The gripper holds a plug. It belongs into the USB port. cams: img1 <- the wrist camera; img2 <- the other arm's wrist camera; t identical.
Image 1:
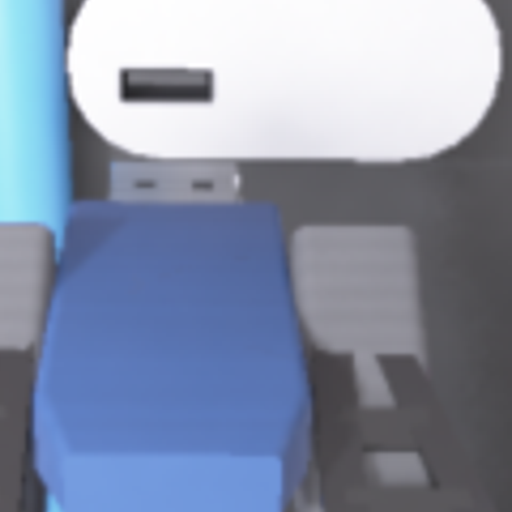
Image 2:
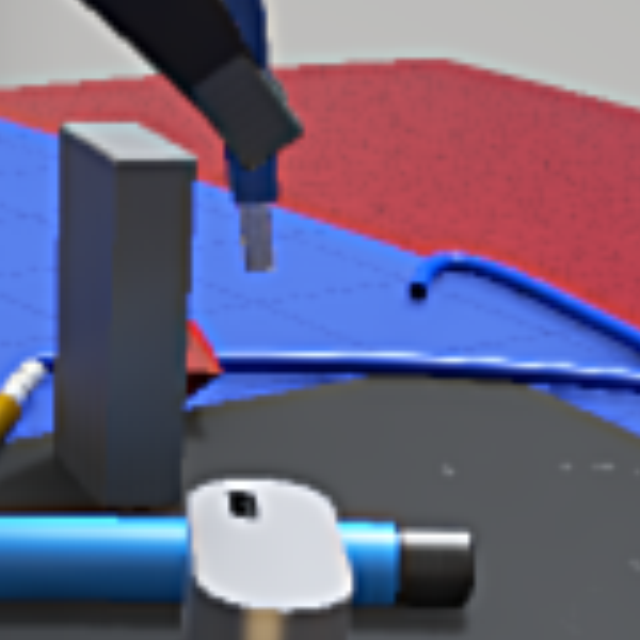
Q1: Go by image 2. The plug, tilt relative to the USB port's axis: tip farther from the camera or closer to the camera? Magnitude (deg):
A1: 1.3° farther

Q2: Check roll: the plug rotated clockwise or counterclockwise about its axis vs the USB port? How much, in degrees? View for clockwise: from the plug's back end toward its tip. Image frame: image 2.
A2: 0.0°

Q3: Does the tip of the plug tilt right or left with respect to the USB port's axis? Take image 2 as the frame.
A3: right

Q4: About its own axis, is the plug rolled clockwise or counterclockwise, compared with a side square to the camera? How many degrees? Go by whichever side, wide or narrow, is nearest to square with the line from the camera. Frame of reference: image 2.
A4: Can't tell exactly from this view: somewhere between 23.0° clockwise and 11.0° counterclockwise. I'd look again from closer, or from another side.

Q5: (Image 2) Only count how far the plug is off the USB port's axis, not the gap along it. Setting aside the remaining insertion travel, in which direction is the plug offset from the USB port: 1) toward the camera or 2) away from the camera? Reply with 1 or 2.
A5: 1

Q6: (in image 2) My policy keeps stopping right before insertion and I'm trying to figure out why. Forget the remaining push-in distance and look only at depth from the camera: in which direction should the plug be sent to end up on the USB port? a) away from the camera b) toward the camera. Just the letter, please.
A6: a
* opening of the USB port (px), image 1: (166, 85)
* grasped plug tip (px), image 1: (174, 182)
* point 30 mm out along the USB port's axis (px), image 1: (161, 145)
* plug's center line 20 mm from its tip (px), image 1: (173, 279)
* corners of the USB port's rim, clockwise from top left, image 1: (117, 66), (215, 67), (214, 104), (118, 103)
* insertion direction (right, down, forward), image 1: [0.02, -0.30, 0.95]
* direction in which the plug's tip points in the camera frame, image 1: [0.01, -0.42, 0.91]
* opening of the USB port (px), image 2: (243, 505)
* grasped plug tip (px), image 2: (258, 262)
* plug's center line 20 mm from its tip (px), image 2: (249, 142)
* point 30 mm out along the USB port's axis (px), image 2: (254, 336)
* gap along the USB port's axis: 43.0 mm
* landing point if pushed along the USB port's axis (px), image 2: (243, 508)
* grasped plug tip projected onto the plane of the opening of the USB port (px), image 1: (178, 87)
